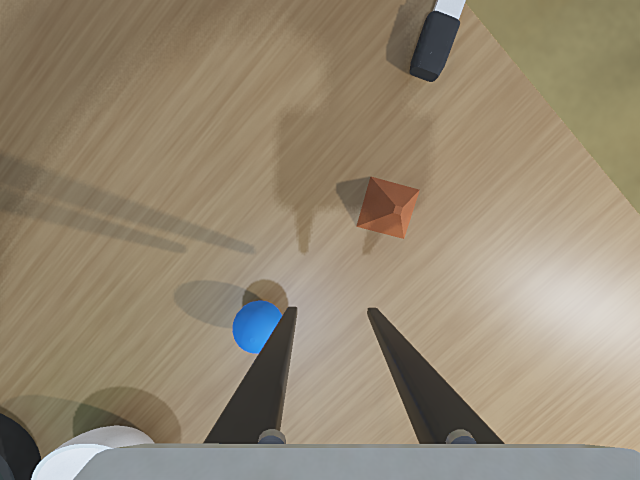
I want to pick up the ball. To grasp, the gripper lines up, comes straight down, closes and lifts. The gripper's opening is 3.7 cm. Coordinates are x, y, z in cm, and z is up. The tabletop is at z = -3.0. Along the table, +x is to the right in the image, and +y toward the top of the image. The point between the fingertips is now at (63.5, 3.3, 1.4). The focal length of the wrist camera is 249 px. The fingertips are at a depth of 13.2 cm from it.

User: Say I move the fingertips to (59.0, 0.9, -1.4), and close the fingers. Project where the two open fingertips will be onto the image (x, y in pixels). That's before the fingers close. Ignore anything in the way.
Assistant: (230, 325) and (287, 325)

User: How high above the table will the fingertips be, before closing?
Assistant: 1.6 cm

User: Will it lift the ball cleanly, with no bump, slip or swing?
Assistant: Yes.
